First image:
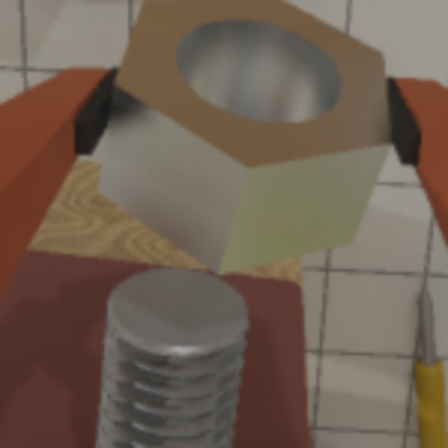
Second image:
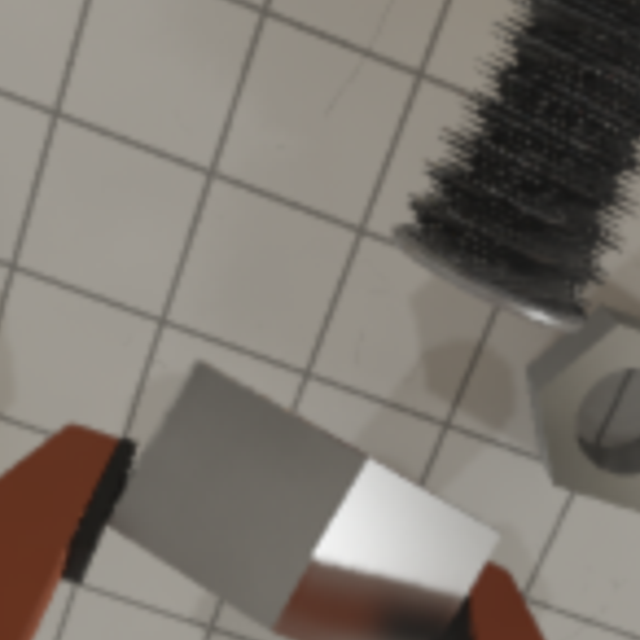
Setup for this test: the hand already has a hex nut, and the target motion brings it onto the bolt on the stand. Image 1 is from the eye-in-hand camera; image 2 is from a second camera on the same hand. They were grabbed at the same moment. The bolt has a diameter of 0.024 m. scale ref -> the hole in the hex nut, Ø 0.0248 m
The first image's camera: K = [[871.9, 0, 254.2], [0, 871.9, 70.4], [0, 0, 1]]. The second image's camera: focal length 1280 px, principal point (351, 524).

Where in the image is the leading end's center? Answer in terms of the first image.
(232, 170)
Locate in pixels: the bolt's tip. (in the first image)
(178, 304)
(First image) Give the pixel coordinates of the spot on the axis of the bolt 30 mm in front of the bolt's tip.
(196, 137)
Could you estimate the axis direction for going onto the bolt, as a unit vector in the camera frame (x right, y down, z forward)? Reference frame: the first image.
[-0.12, 0.94, 0.33]
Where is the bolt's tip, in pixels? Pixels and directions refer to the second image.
(483, 284)
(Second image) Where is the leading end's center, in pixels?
(341, 439)
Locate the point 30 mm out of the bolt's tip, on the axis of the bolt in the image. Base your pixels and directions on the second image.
(365, 516)
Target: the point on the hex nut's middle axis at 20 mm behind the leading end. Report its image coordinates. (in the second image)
(257, 587)
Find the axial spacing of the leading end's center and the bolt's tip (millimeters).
23.7 mm
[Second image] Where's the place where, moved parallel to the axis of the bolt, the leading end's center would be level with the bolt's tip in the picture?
(431, 255)
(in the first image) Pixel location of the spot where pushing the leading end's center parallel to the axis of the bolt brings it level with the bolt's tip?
(216, 297)
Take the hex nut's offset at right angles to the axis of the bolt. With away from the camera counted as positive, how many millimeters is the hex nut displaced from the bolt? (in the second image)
2.4 mm
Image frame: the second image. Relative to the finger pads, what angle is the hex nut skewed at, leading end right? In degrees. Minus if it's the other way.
+11.0
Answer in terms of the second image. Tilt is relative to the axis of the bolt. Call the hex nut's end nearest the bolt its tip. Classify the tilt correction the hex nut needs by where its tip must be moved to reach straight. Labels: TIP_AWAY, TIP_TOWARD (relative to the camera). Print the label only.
TIP_TOWARD
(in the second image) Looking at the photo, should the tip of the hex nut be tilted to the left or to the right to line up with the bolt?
To the left.
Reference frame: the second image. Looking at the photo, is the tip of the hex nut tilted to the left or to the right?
To the right.
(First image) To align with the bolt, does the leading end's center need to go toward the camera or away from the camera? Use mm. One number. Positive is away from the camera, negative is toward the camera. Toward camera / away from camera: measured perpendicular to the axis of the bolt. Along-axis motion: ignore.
-3.3
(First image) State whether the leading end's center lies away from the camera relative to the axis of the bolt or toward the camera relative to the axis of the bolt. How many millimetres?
away, 3.3 mm
